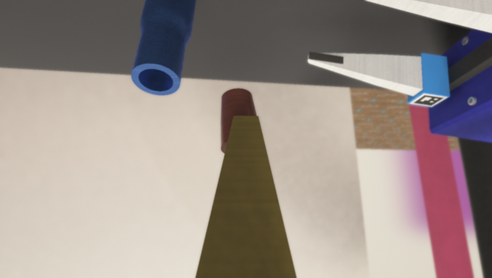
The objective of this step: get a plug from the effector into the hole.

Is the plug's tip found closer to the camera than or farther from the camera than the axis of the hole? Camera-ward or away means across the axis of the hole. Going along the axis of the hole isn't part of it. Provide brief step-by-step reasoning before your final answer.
Tip at (236, 97), hole at (156, 80)
Gap along the axis ≈ 15.7 mm
Pushed straight in, it lands at (237, 72)
Its miss has a component of 20.1 px closer to the camera
Scale that way ≈ 1.36 px/mm
Offset = 20.1 / 1.36 = 14.8 mm
=> Closer
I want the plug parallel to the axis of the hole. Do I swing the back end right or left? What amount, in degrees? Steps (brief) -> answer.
Tip at (236, 97)
10 mm back along its center line: (238, 116)
If it were straight, that would be at (236, 115)
The difference has a component of 2.2 px right
At about 2.24 px/mm, that's 2.2 / 2.24 = 1.0 mm
Its back end leans asin(1.0 / 10) = 6° that way, so its tip points left
=> 6° left
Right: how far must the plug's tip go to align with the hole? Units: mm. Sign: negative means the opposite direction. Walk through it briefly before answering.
Tip at (236, 97), hole at (156, 80)
Gap along the axis ≈ 15.7 mm
Pushed straight in, it lands at (237, 72)
Its miss has a component of 79.8 px right
Scale that way ≈ 2.06 px/mm
Offset = 79.8 / 2.06 = 38.7 mm
=> -38.7
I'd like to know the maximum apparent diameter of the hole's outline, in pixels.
36
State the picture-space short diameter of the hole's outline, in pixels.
21
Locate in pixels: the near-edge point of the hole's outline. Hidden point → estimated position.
(155, 69)
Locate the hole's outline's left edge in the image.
(138, 78)
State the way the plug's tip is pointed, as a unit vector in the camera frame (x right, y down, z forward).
[-0.09, -0.88, 0.47]
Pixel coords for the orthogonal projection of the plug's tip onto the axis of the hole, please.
(151, 105)
